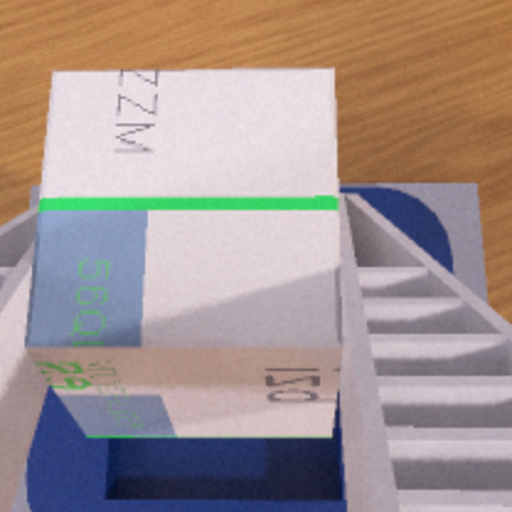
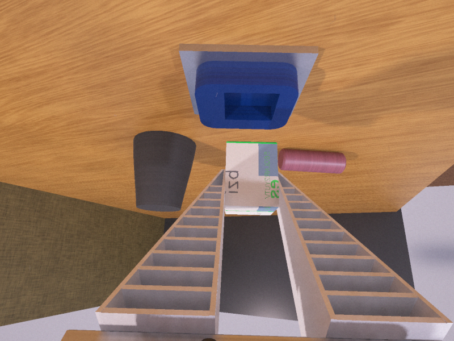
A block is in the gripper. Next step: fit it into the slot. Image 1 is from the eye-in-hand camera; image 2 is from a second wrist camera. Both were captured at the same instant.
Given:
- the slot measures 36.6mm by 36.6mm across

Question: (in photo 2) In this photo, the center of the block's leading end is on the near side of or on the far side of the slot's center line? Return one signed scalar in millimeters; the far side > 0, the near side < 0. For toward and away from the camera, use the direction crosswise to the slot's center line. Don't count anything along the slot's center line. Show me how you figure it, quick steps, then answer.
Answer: Photo 2: leading end at [249, 150], slot at [249, 107]
Photo 1: leading end at [212, 319], slot at [225, 380]
Let g be the gap along the axis, d the offset away from photo 2's camera, and s the offset to the right in photo 2
s ≈ 0.0 mm
In photo 2 it looks 28.3 mm out along the axis: 0.86 g + 0.51 d = 28.3
In photo 1 it looks 8.2 mm out along the axis: 0.26 g + 0.96 d + 0.14 s = 8.2
Solving: g = 33.2 mm, d = -0.4 mm
Final answer: -0.4
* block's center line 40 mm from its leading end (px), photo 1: [188, 201]
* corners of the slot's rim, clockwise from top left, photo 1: [119, 272], [335, 272], [342, 501], [104, 499]
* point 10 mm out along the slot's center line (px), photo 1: [221, 363]
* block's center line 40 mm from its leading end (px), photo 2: [249, 209]
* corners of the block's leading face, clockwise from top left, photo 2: [227, 141], [275, 142], [269, 158], [227, 157]
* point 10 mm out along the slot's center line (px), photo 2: [249, 120]
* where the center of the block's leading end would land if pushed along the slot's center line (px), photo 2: [250, 107]
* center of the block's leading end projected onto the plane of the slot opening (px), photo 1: [225, 383]
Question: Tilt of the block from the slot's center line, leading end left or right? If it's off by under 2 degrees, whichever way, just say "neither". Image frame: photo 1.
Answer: neither
